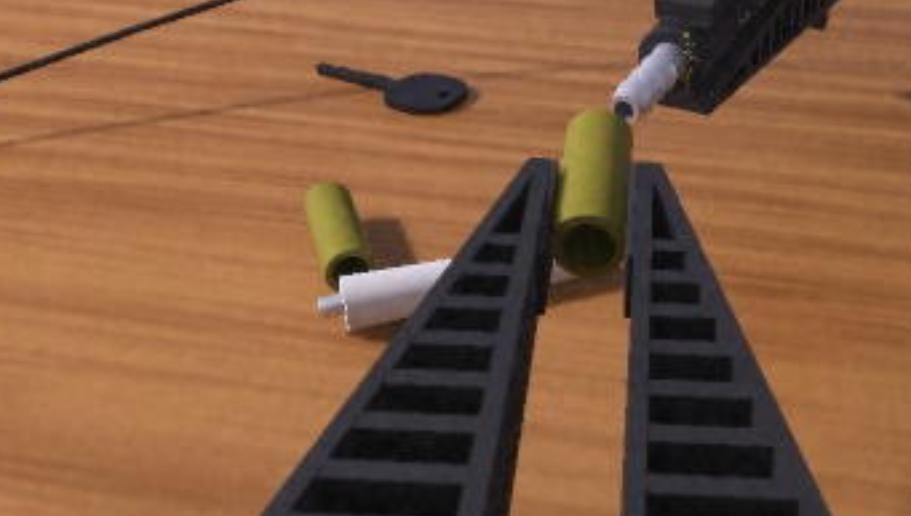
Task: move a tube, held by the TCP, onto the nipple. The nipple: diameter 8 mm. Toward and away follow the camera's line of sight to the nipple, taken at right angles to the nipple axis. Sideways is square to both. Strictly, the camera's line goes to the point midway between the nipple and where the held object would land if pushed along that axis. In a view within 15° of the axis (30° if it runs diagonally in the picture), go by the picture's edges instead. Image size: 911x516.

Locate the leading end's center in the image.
(599, 136)

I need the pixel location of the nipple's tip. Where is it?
(623, 110)

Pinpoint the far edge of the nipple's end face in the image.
(615, 120)

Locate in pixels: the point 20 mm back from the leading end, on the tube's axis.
(593, 199)

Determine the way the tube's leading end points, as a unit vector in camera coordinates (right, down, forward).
[0.05, -0.51, 0.86]

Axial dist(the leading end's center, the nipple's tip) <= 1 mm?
no

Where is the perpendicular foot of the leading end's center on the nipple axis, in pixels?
(600, 136)

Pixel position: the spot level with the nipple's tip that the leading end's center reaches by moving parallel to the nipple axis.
(623, 111)

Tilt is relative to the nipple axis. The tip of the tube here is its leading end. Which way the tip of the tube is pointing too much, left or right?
It points too much to the left.

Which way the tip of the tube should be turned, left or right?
It should be turned to the right.
